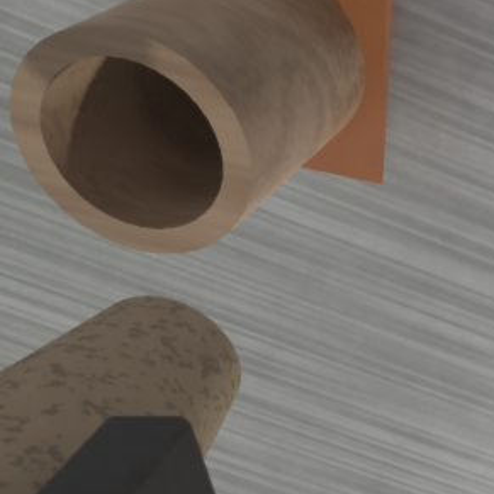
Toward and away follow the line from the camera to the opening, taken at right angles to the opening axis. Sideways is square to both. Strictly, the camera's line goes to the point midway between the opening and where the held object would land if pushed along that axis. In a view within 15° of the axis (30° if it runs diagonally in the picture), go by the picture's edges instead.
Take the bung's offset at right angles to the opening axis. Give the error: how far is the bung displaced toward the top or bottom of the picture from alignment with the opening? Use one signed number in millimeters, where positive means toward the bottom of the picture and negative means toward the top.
+20 mm
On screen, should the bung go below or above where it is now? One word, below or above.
above
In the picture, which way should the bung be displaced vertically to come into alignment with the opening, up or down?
Up
